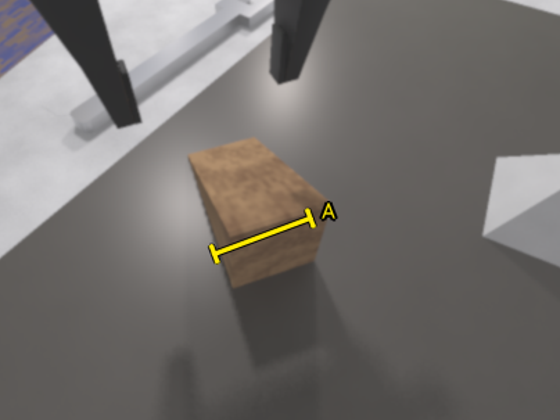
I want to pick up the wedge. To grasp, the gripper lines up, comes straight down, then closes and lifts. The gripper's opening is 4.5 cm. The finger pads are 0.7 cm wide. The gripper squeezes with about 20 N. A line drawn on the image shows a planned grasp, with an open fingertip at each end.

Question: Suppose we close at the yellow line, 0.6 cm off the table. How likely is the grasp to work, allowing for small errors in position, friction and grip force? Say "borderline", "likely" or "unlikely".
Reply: likely
